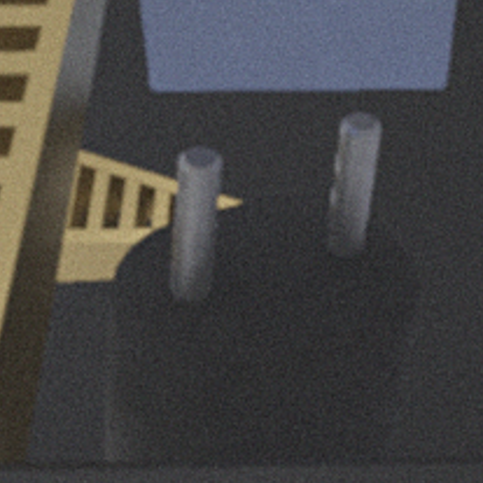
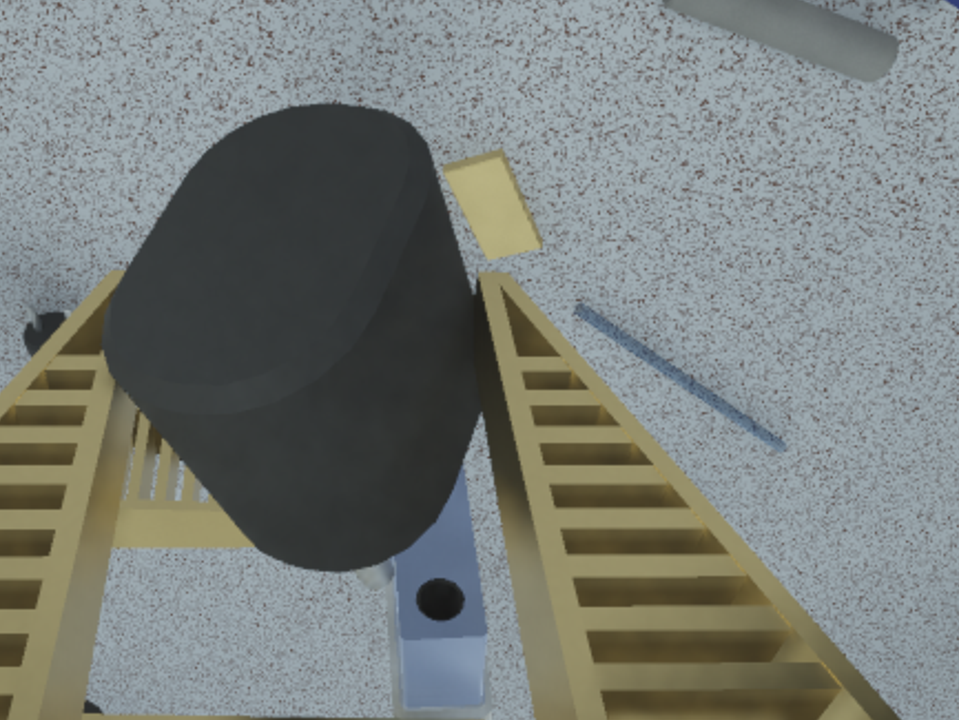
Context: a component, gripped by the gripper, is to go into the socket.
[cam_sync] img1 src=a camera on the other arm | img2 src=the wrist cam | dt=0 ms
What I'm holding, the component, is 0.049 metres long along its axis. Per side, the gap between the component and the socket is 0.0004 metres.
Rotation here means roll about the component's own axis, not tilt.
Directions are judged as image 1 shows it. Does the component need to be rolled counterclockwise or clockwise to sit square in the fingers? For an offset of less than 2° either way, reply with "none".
Clockwise

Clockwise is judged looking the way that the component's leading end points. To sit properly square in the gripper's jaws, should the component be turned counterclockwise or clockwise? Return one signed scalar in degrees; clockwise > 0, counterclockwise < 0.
-24

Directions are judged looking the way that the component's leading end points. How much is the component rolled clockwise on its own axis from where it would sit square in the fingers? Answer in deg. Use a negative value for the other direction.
24

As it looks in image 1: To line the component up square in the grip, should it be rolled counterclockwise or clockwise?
Clockwise
